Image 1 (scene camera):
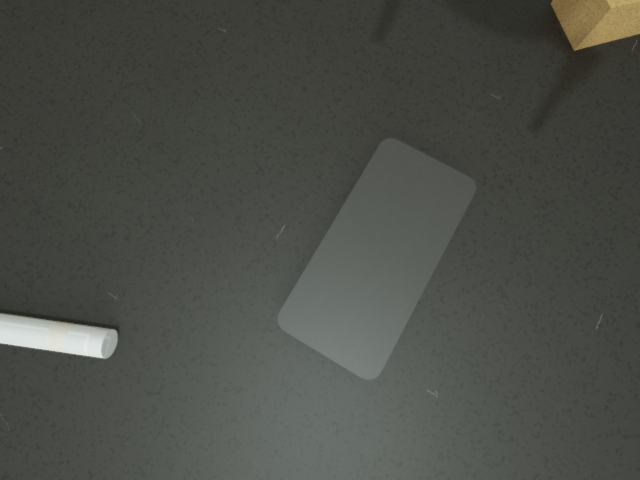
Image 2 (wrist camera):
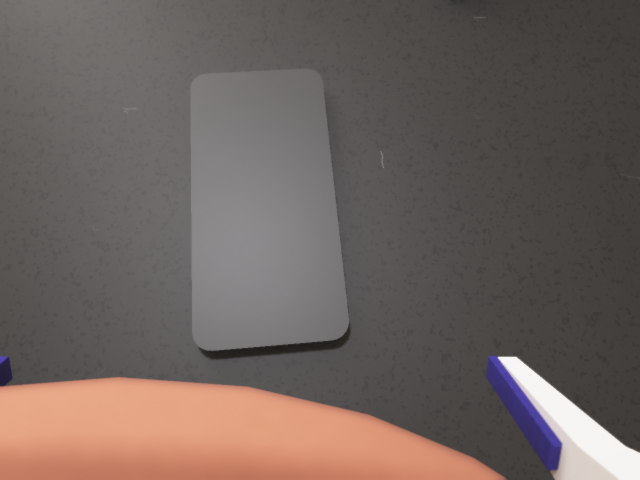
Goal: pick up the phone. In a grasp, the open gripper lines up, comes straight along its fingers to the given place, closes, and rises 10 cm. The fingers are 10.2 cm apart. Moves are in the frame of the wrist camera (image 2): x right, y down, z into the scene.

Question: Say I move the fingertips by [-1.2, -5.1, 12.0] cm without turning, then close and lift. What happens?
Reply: It slips out as the fingers close.

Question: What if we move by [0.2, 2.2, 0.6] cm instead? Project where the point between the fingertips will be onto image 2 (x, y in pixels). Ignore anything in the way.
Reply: [263, 455]

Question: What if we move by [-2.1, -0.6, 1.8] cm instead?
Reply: [180, 325]

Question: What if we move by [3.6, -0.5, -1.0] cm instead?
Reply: [431, 352]

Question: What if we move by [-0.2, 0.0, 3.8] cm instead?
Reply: [262, 333]

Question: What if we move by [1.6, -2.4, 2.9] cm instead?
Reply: [327, 251]

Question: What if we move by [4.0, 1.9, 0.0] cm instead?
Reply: [439, 453]

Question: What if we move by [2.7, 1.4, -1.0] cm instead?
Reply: [384, 451]
